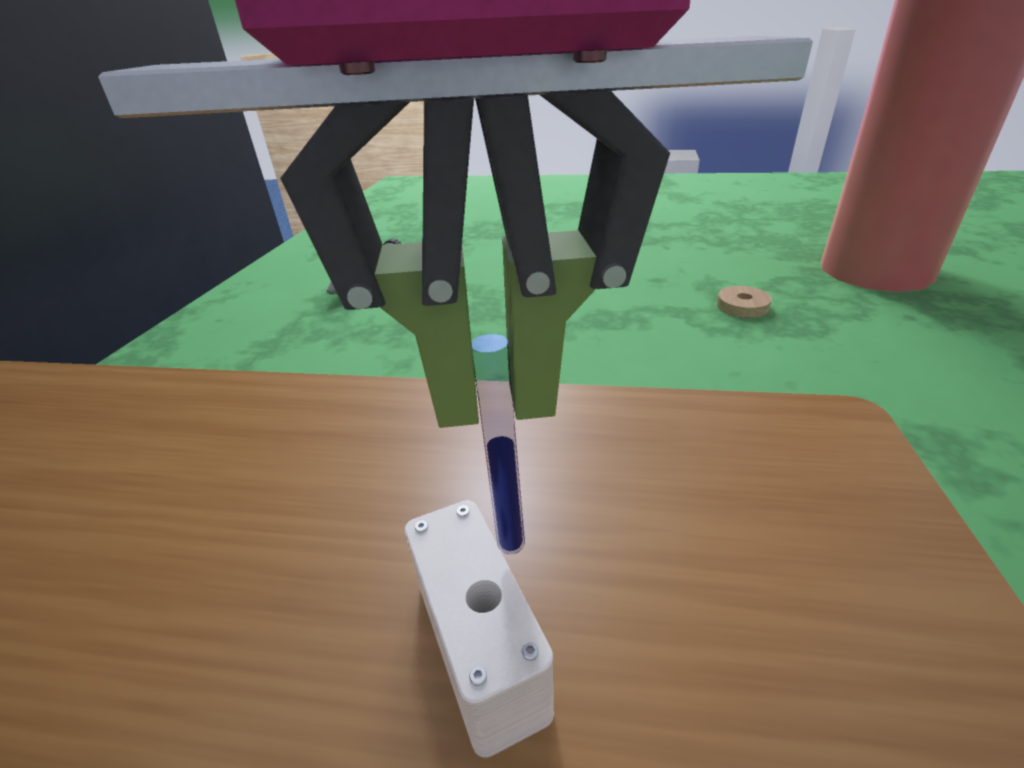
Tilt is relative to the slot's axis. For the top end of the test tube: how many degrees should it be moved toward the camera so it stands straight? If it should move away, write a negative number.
+2°

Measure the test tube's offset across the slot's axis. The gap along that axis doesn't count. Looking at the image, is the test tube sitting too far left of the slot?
No

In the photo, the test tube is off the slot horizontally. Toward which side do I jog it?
The left side

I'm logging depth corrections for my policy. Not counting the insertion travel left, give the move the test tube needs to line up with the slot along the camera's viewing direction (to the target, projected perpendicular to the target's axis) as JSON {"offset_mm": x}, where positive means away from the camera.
{"offset_mm": -11.2}
